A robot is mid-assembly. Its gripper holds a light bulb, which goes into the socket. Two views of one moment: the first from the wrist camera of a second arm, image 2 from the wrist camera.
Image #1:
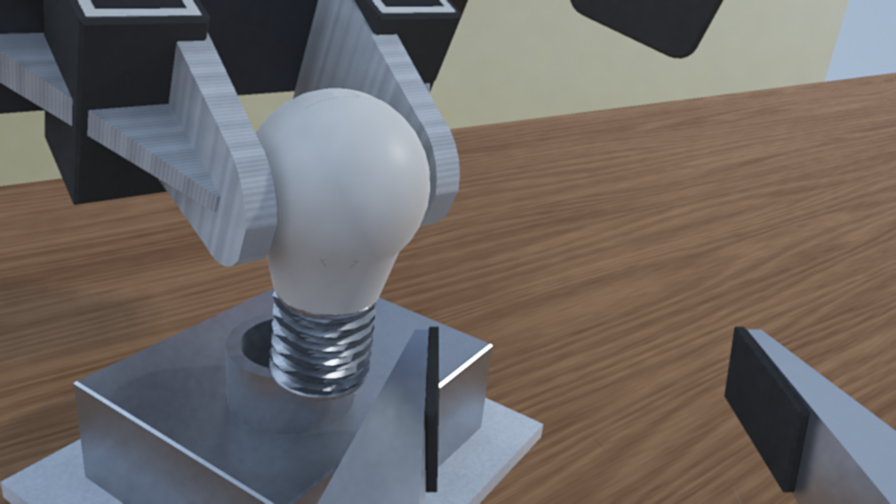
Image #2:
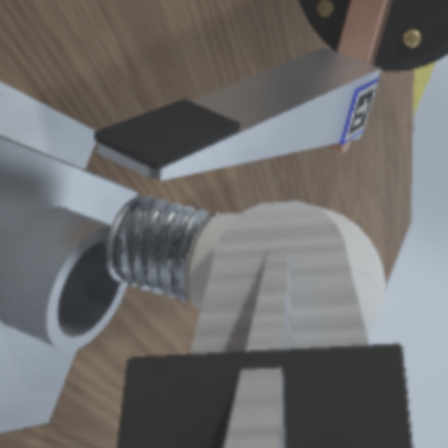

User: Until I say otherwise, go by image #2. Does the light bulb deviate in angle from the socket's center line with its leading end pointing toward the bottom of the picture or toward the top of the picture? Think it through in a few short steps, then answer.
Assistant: Leading end at [129, 237]
30 mm back along its center line: [278, 278]
If it were straight, that would be at [273, 291]
The difference has a component of 13.3 px toward the top of the picture
At about 5.83 px/mm, that's 13.3 / 5.83 = 2.3 mm
Its back end leans asin(2.3 / 30) = 4° that way, so its leading end points toward the bottom of the picture
Final answer: down
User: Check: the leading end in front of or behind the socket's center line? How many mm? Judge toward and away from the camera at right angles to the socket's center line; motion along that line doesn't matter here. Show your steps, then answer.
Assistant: Image #2: leading end at [129, 237], socket at [92, 288]
Image #1: leading end at [319, 371], socket at [292, 342]
Let g be the gap along the axis, d the offset away from image #2's camera, and s the offset downward in image #2
s ≈ -10.8 mm
In image #2 it looks 2.2 mm out along the axis: 0.86 g + 0.5 d + 0.02 s = 2.2
In image #1 it looks -4.9 mm out along the axis: 0.85 g - 0.35 d + 0.4 s = -4.9
Solving: g = 0.8 mm, d = 3.5 mm
Final answer: 3.5 mm behind
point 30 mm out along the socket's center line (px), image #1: [294, 186]
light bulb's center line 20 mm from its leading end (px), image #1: [329, 269]
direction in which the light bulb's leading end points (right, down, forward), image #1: [-0.16, 0.87, 0.46]
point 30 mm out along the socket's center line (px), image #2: [240, 348]
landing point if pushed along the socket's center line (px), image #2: [126, 236]
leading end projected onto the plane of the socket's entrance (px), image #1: [318, 374]
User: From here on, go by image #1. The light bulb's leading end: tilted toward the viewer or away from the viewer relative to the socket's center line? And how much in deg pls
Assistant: 3° away
